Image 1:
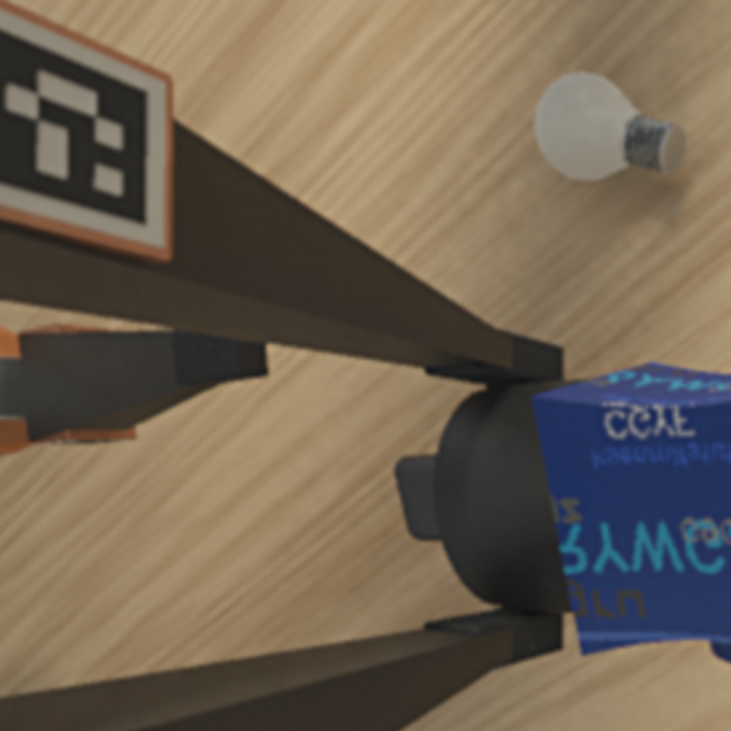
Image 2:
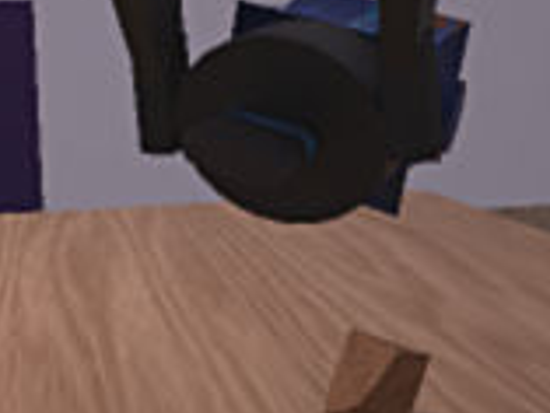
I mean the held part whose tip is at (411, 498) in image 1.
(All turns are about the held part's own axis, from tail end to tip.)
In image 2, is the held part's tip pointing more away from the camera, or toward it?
toward
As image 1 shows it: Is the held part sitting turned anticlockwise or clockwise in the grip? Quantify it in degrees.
anticlockwise, 17°
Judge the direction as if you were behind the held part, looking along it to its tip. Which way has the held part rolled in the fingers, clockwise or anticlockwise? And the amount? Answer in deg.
anticlockwise, 17°
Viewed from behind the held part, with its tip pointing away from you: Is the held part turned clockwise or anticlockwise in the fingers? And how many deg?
anticlockwise, 17°
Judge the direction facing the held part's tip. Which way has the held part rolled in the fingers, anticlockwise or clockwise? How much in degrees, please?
clockwise, 17°
